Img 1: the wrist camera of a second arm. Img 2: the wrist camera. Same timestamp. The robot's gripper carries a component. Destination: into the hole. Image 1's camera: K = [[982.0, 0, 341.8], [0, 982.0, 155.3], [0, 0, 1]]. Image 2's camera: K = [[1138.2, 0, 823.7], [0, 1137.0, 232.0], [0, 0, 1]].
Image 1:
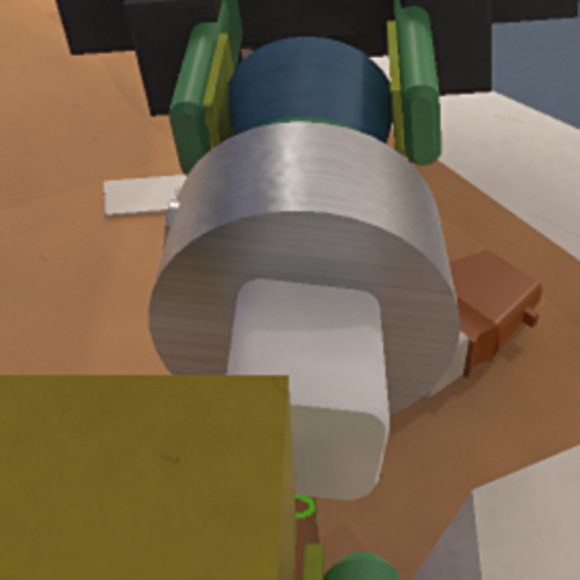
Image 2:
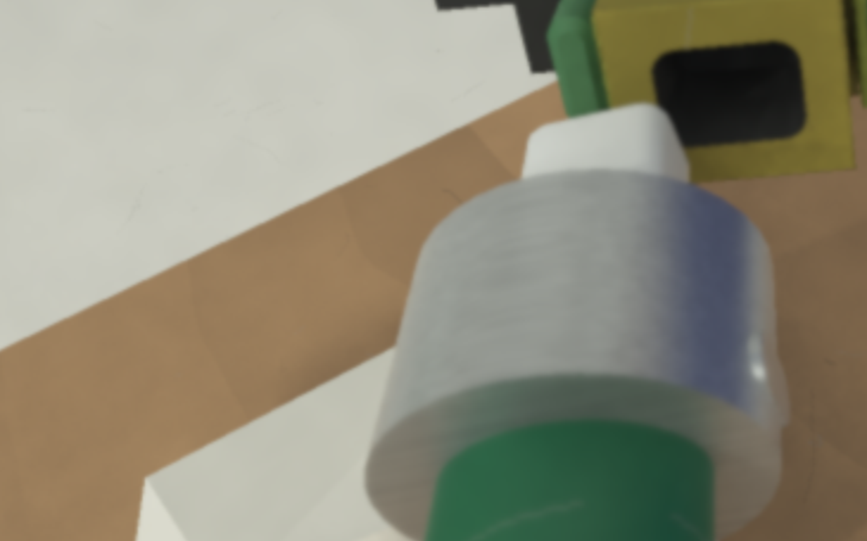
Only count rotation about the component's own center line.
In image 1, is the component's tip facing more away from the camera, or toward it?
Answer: Toward
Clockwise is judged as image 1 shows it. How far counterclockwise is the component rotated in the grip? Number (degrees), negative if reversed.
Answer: -13
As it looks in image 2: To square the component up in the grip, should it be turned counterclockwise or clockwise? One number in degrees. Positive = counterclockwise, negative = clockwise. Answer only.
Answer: -13
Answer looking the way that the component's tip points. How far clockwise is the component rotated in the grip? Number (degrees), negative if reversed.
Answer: -13
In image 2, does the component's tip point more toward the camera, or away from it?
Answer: Away
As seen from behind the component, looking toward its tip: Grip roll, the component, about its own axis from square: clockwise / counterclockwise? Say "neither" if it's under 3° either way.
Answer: Counterclockwise
